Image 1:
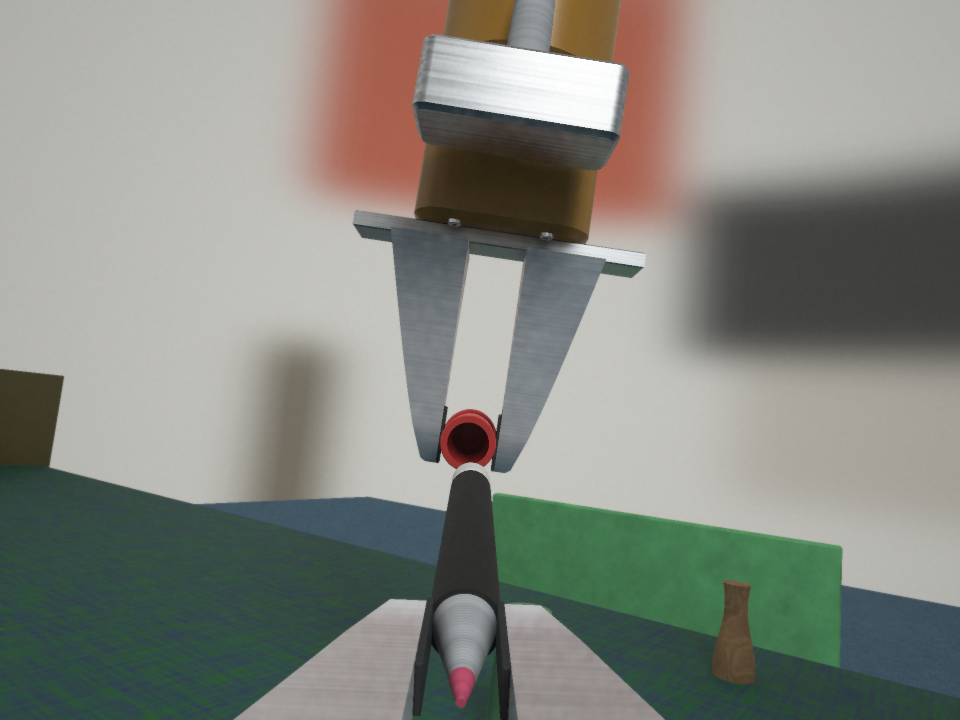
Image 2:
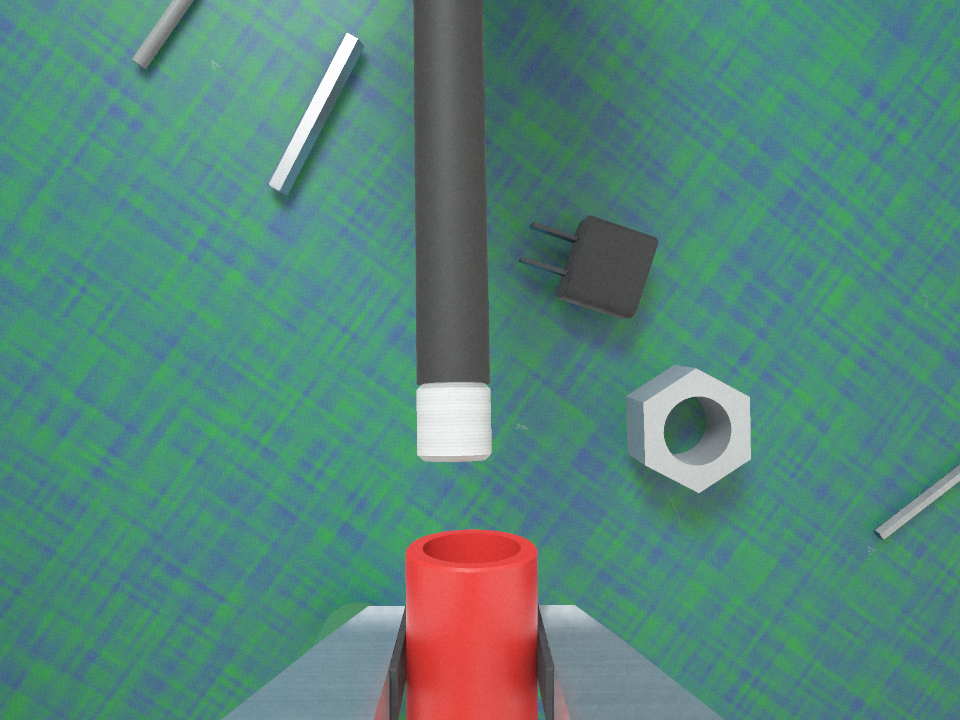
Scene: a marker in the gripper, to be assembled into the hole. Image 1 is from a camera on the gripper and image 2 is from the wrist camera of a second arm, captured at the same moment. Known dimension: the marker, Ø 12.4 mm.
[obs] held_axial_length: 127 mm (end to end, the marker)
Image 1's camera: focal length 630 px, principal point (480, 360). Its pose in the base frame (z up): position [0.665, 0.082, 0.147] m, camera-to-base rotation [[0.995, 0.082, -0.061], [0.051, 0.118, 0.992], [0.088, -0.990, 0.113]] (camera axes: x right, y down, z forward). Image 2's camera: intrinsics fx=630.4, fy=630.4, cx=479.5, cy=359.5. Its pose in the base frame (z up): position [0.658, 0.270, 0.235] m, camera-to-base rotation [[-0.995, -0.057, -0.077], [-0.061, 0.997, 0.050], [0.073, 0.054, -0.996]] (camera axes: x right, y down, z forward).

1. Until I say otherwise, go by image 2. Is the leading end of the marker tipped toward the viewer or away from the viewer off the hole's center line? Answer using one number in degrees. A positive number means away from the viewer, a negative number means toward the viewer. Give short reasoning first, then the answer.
If it were straight, the marker would be seen about 81° from end-on
It's seen about 86° from end-on
Its back end leans 86 - 81 = 5° away from the viewer, so its leading end points toward the viewer
Answer: -5

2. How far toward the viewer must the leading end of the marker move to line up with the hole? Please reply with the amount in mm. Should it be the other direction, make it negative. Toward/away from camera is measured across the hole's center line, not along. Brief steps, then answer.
Leading end at (454, 459), hole at (471, 547)
Gap along the axis ≈ 11.2 mm
Pushed straight in, it lands at (454, 526)
Its miss has a component of 20.4 px away from the viewer
Scale that way ≈ 1.82 px/mm
Offset = 20.4 / 1.82 = 11.2 mm
Answer: 11.2

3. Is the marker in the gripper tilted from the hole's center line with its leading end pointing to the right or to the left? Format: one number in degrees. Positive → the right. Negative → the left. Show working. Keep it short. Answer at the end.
Leading end at (454, 459)
50 mm back along its center line: (450, 169)
If it were straight, that would be at (453, 159)
The difference has a component of 3.9 px to the left
At about 5.88 px/mm, that's 3.9 / 5.88 = 0.7 mm
Its back end leans asin(0.7 / 50) = 1° that way, so its leading end points to the right
Answer: 1
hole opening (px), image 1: (468, 443)
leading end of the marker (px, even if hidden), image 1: (471, 480)
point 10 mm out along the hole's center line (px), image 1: (467, 445)
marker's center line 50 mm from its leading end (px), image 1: (469, 525)
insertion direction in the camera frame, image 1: [0.00, 0.07, 1.00]
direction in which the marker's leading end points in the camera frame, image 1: [0.00, -0.03, 1.00]
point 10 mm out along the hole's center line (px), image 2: (471, 480)
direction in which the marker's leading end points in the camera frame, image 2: [0.02, 1.00, -0.09]
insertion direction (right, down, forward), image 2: [0.00, 1.00, 0.01]
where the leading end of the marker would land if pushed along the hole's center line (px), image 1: (471, 476)

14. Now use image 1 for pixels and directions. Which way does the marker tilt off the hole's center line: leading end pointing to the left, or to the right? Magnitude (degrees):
0°

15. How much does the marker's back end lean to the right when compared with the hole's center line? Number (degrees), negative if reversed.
0

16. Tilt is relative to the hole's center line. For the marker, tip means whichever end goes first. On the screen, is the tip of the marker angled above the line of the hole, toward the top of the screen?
Yes
